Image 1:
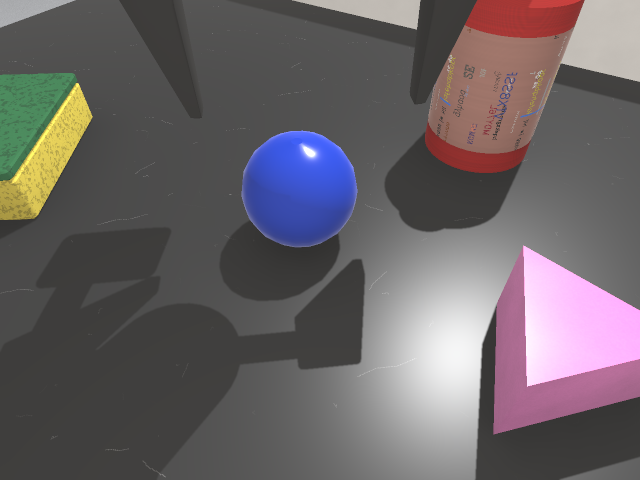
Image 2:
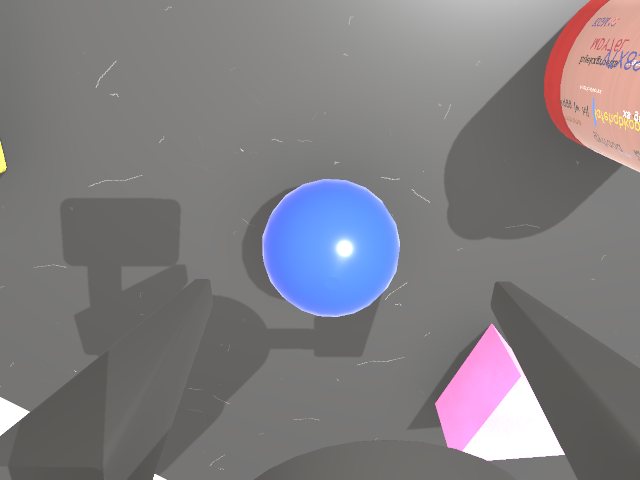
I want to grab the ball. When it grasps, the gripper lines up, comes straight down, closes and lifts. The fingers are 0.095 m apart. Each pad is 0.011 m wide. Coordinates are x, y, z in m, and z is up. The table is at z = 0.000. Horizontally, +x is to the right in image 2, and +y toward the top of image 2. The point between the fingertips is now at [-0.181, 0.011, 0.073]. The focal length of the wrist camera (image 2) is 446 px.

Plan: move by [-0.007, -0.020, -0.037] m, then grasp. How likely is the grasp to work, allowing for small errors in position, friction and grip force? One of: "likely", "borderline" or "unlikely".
borderline

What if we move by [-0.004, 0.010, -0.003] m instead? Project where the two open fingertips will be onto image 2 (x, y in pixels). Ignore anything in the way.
[198, 262] and [482, 264]

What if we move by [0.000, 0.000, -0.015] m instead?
[220, 269] and [478, 271]

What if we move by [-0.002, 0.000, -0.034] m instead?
[225, 246] and [459, 248]

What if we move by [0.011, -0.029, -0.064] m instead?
[270, 272] and [461, 273]

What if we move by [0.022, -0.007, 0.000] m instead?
[276, 309] and [552, 312]
